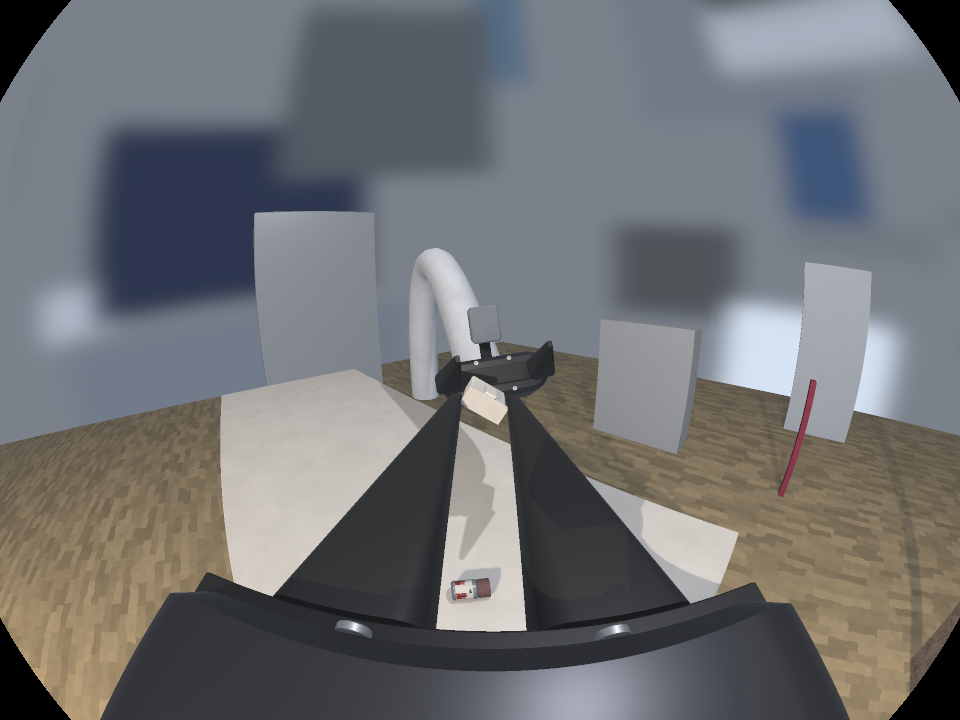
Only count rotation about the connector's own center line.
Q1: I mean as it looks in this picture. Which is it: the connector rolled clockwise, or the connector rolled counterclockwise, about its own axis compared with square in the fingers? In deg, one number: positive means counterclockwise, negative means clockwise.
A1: -29.5
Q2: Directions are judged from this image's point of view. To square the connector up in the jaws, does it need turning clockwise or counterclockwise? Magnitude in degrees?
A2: counterclockwise, 29.5°
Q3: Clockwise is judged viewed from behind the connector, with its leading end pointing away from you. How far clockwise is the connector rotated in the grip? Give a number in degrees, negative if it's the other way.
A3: 29.5
